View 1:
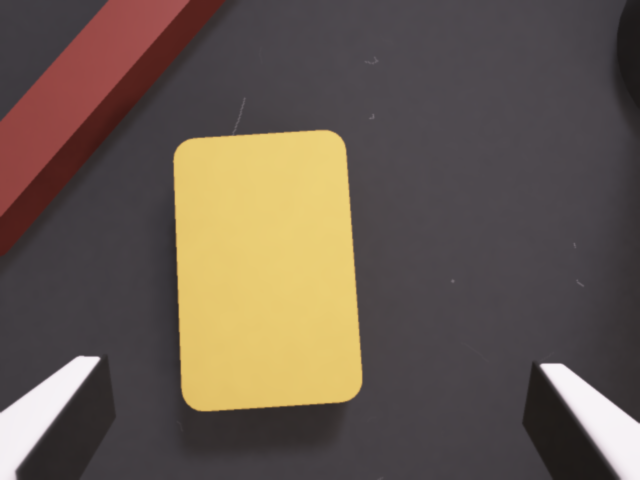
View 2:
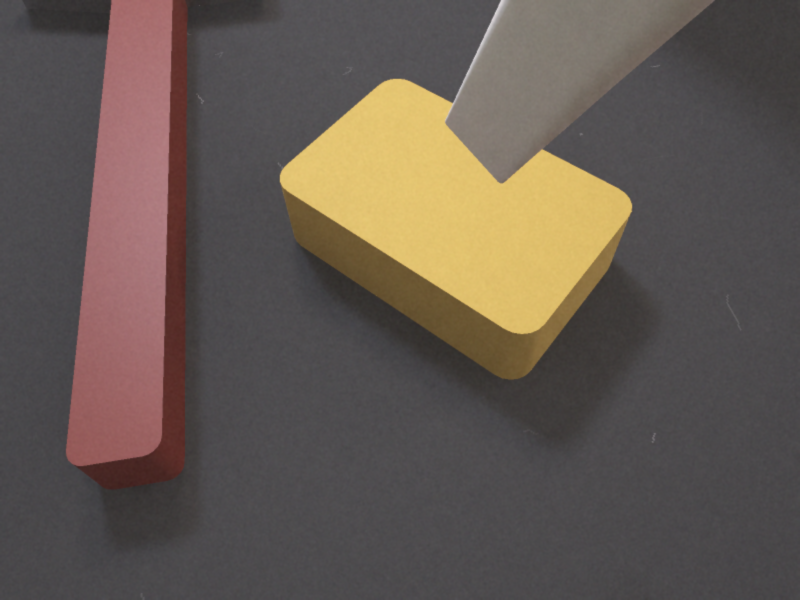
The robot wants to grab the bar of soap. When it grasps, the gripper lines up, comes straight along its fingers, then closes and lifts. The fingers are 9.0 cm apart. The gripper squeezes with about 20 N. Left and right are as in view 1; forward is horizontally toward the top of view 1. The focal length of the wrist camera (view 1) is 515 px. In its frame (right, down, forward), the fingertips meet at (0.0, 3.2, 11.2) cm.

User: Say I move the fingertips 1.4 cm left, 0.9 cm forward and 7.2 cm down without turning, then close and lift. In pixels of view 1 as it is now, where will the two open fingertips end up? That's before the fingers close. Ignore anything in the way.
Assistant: (155, 324) and (406, 328)

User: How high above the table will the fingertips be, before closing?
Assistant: 1.5 cm

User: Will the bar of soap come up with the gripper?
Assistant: Yes

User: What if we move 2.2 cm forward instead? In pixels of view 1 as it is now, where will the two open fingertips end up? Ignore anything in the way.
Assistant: (116, 284) and (522, 290)

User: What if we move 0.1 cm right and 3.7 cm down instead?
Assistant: (167, 363) and (479, 368)

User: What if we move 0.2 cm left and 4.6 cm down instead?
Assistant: (165, 359) and (459, 364)

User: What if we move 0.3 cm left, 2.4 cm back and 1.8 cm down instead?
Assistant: (125, 472) and (491, 478)

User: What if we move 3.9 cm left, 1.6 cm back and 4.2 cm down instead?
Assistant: (35, 417) and (339, 422)

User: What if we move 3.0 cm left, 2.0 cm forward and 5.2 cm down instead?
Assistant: (87, 292) and (366, 296)
